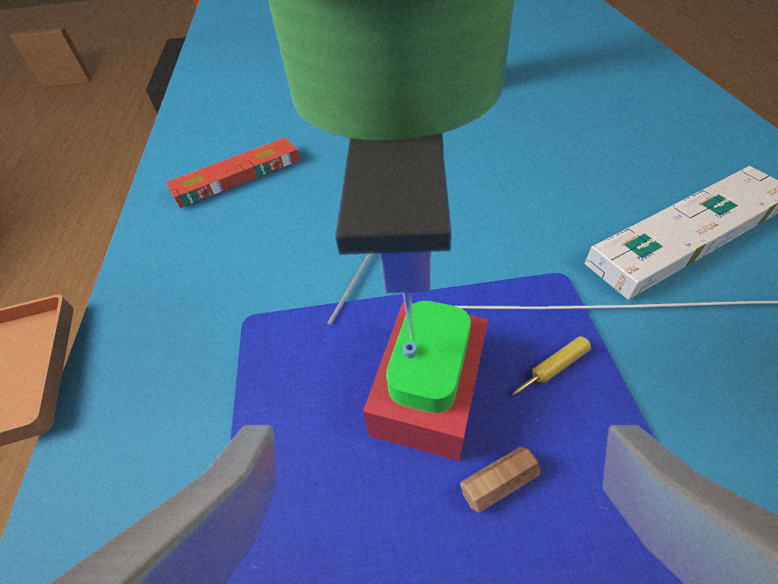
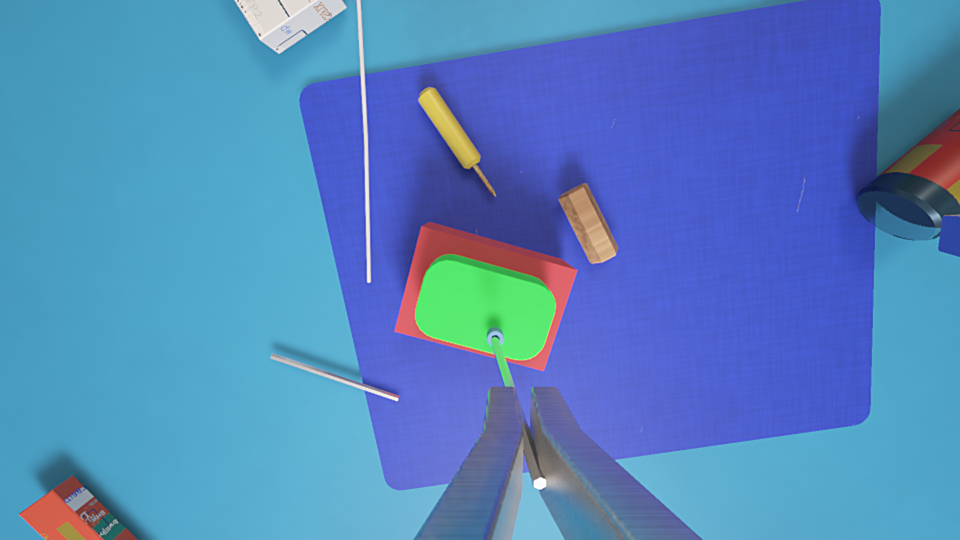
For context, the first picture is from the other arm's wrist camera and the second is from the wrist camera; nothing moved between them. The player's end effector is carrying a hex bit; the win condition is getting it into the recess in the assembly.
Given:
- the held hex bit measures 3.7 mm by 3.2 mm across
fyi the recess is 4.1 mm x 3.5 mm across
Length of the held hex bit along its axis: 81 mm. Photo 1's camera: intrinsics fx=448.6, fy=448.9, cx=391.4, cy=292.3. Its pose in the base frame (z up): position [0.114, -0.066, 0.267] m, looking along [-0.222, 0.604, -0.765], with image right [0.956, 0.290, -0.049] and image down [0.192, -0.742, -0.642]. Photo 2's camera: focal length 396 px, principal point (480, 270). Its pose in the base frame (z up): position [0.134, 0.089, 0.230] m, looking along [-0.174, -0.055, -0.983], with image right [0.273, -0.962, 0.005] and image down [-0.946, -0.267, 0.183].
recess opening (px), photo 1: (409, 347)
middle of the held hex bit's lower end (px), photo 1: (413, 337)
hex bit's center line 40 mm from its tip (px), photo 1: (407, 296)
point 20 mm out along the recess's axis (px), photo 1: (409, 325)
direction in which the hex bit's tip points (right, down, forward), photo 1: [0.12, 0.56, 0.82]
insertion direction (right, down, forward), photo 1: [0.05, 0.64, 0.77]
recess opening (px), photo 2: (495, 339)
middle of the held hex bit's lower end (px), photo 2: (494, 340)
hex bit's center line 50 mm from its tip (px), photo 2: (515, 407)
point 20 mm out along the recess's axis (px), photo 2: (497, 356)
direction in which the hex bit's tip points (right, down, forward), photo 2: [-0.10, -0.25, 0.96]
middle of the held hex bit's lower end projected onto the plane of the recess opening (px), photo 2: (493, 334)
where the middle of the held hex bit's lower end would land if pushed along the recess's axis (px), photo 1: (413, 345)

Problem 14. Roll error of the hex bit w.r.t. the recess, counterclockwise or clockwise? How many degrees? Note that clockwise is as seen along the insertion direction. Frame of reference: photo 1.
Unclear from this view: probably between 7 degrees clockwise and 24 degrees counterclockwise. I'd look again from closer, or from another side.

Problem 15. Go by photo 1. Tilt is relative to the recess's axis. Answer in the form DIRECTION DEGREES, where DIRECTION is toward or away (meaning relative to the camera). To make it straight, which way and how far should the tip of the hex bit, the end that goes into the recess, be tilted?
toward 5

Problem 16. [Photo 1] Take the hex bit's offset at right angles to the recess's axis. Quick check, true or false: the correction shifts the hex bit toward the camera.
True

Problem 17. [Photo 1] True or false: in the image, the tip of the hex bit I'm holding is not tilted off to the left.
True

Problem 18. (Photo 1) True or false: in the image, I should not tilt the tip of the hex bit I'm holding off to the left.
False
